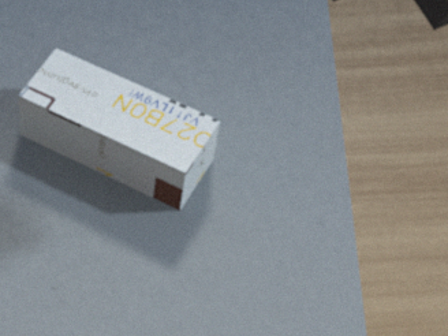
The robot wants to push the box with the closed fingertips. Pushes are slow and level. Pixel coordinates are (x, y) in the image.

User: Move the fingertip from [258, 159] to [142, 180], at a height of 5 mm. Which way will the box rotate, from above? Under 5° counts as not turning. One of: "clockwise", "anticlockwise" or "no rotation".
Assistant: clockwise
